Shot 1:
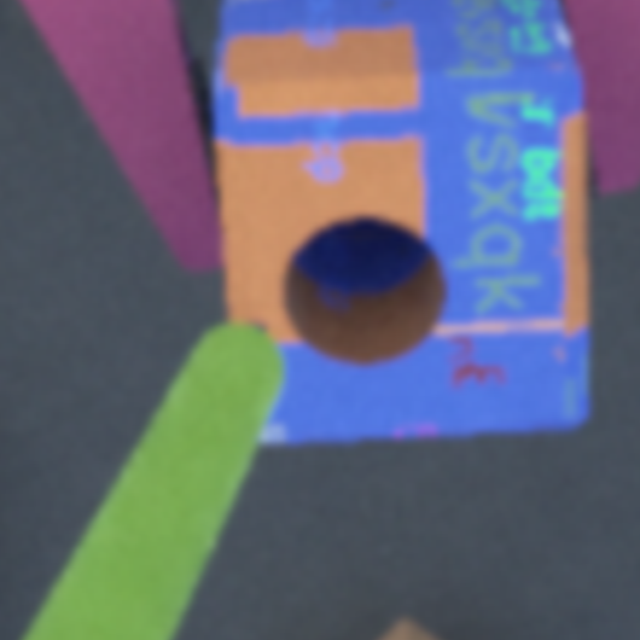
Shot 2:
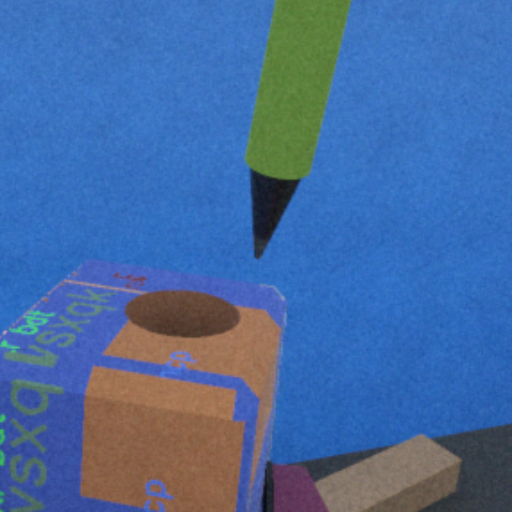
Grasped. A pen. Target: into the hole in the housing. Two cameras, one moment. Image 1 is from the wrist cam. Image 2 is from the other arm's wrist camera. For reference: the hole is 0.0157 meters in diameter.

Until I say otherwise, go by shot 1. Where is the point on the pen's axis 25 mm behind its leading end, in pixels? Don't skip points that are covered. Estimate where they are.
(216, 412)
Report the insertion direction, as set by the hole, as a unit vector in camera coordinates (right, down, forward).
[0.01, -0.35, 0.94]
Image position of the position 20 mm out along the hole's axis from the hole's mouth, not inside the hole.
(370, 393)
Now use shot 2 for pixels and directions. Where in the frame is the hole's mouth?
(182, 312)
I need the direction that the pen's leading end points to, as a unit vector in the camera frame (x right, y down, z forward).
[-0.17, 0.88, 0.45]
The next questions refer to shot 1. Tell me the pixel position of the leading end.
(260, 325)
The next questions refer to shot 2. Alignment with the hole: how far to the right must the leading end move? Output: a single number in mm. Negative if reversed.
-9
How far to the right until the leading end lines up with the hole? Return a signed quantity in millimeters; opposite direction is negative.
-9
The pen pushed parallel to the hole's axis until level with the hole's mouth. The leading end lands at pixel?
(249, 328)
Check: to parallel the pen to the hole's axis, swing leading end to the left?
No
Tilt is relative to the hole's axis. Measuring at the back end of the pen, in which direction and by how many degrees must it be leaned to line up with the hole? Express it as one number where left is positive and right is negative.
+5°
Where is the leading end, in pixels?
(257, 257)
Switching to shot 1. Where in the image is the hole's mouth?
(364, 291)
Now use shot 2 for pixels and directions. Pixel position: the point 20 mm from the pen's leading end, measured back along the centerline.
(289, 111)
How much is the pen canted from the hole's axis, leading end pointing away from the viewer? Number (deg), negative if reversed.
12
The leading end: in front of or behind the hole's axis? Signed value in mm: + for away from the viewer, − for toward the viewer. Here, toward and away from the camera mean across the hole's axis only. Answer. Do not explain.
-3
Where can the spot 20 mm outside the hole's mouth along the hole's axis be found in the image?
(194, 167)
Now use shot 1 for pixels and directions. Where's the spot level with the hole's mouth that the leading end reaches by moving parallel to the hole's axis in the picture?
(262, 278)
